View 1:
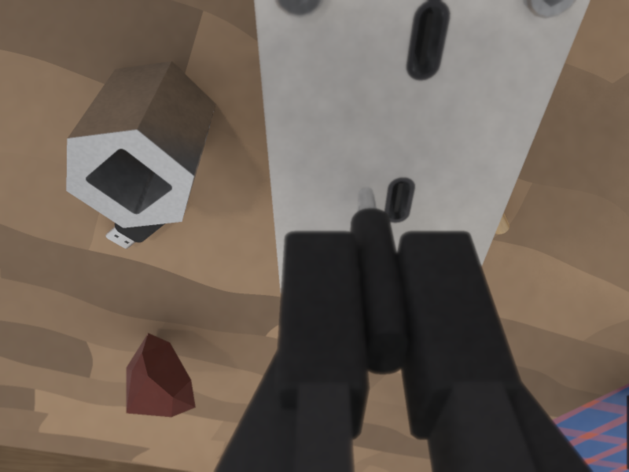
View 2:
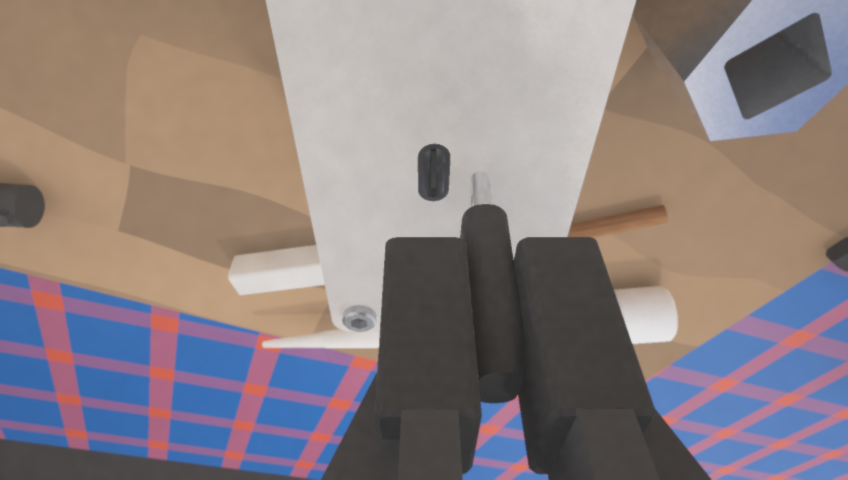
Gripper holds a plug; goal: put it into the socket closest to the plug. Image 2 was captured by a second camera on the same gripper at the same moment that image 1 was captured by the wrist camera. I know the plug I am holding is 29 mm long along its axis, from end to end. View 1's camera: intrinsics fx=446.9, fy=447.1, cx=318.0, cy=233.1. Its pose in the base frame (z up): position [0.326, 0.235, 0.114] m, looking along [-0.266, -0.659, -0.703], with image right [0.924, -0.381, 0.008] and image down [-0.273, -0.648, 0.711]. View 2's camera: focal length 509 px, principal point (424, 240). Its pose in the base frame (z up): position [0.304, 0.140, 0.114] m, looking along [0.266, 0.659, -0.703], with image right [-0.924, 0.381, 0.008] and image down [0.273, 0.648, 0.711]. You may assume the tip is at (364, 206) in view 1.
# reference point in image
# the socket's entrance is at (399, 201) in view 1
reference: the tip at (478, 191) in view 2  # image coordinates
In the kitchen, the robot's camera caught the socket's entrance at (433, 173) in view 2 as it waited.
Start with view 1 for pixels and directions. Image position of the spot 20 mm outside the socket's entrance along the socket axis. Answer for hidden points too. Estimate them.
(418, 294)

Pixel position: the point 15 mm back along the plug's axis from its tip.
(373, 269)

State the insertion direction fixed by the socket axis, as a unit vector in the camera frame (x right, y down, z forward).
[-0.01, -0.71, 0.70]

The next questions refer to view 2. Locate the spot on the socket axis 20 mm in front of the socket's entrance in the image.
(437, 280)

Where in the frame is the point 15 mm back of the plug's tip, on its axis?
(487, 278)

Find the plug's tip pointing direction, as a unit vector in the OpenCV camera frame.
[-0.01, -0.78, 0.63]

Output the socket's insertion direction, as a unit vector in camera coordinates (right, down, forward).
[-0.01, -0.71, 0.70]

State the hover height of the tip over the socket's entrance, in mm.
2.7

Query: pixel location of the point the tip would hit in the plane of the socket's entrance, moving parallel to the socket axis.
(476, 179)

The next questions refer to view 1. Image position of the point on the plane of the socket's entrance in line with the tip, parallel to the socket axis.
(363, 196)

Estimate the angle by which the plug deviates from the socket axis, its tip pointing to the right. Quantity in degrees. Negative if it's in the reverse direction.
-1

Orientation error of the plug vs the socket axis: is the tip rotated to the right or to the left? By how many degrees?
1 degree left

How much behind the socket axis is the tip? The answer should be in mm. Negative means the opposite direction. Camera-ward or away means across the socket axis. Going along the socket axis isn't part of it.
-2.4

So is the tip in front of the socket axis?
yes

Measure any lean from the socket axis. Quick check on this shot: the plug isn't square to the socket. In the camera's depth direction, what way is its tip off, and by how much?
Away from the camera, 6°

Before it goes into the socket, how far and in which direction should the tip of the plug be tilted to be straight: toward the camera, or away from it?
6° toward the camera

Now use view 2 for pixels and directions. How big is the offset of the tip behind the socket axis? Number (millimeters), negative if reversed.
1.8
